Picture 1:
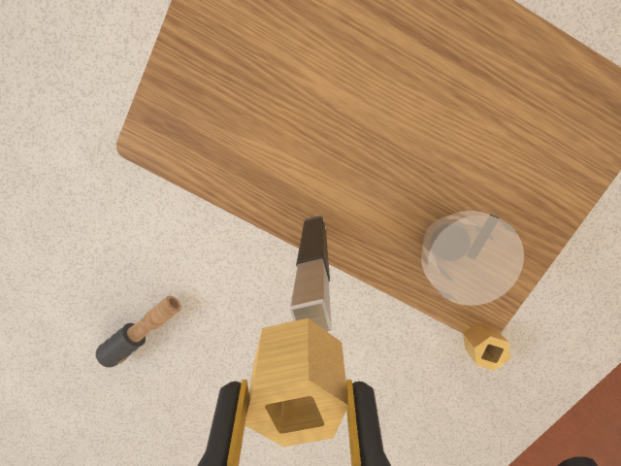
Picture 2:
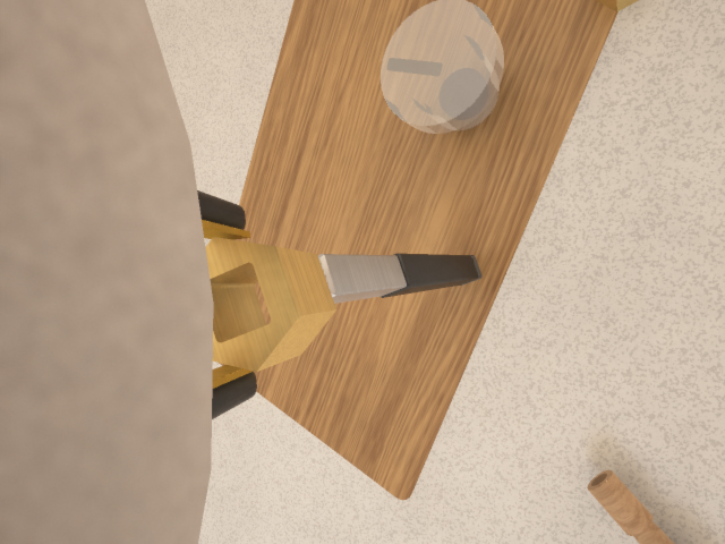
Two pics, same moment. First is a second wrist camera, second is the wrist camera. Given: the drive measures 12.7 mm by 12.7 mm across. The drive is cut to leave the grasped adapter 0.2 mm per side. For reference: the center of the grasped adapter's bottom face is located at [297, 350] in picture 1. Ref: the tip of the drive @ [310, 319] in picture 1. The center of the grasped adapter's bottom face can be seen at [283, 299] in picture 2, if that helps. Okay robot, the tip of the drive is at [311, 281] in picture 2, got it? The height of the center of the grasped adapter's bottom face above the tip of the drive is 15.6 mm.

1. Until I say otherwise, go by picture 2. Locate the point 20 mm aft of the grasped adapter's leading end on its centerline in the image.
[240, 302]

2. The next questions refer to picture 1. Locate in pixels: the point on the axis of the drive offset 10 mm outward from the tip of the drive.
[310, 334]

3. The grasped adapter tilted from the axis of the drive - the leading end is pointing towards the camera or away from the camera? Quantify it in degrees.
towards, 15°

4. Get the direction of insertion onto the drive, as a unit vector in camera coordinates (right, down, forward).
[0.02, -0.24, 0.97]

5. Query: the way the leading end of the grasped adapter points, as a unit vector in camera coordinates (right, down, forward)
[-0.01, -0.49, 0.87]

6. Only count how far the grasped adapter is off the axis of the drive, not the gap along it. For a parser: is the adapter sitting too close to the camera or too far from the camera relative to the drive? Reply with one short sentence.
It is too far from the camera.

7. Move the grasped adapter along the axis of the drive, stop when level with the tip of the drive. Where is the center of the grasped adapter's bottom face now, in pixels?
[299, 326]

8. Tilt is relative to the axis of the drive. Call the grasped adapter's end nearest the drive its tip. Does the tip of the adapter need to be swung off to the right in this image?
Yes.

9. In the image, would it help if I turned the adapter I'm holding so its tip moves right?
Yes

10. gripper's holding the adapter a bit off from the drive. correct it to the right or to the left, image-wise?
to the right

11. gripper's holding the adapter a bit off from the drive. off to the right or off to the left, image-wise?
to the left

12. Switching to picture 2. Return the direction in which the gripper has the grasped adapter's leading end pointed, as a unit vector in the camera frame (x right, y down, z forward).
[0.27, 0.03, 0.96]

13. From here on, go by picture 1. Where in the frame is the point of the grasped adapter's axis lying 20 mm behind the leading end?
[295, 408]

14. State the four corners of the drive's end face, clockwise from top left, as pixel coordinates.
[292, 309], [321, 303], [329, 329], [300, 336]

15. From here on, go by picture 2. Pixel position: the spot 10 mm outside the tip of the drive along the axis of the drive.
[288, 283]

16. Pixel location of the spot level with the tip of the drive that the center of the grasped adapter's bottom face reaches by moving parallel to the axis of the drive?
[320, 295]

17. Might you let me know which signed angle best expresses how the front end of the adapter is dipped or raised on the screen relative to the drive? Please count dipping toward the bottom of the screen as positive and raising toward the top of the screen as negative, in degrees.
+2°

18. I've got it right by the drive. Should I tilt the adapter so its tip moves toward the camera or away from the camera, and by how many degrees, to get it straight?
Tip toward the camera, 16°

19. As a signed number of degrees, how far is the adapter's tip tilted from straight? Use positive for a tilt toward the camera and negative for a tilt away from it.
-16°
